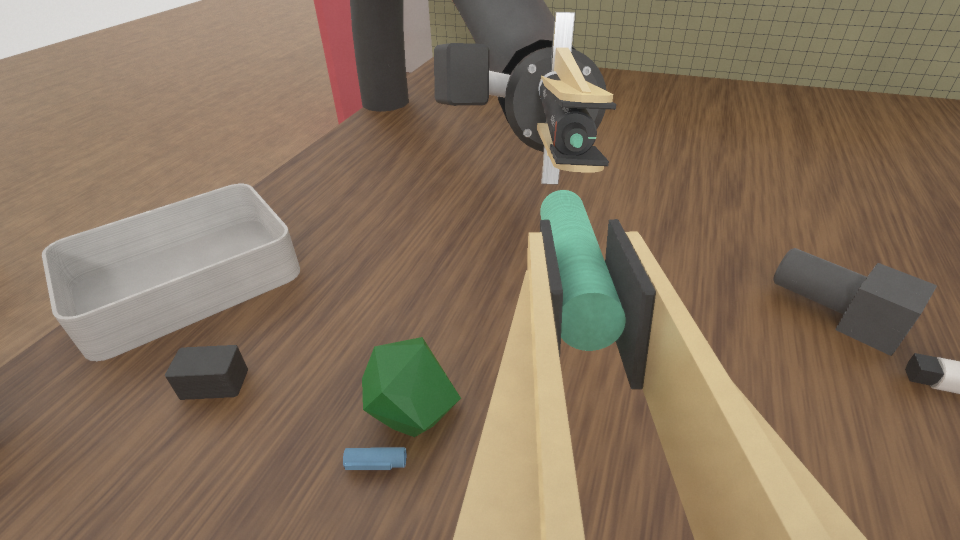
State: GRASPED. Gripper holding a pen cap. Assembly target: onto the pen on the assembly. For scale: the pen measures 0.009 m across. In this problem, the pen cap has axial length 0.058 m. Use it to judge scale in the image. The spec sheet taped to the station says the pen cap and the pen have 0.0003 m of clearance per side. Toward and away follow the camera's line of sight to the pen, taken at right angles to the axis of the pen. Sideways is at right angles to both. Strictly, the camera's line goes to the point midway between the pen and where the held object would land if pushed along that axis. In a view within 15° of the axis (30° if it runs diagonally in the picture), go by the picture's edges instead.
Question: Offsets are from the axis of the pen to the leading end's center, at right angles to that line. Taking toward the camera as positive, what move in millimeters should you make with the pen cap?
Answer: 3.3 mm
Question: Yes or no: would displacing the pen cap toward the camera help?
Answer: Yes
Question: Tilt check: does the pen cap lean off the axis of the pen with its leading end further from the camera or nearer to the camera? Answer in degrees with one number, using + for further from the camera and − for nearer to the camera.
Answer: 2
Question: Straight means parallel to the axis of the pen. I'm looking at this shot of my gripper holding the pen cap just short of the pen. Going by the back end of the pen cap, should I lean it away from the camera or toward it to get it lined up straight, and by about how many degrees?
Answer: Away from the camera, 2°
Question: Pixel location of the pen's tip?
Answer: (577, 143)
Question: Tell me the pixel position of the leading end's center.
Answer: (561, 210)
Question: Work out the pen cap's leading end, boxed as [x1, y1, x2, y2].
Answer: [540, 189, 583, 230]
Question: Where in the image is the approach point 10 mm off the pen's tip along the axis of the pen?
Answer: (581, 152)
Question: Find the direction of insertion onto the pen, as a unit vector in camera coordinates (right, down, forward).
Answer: [0.05, -0.48, 0.88]
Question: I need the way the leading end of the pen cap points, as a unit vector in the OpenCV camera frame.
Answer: [0.06, -0.44, 0.90]
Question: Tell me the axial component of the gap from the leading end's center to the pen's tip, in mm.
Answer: 43.2
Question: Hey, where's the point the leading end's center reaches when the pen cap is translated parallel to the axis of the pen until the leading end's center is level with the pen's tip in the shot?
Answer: (551, 163)
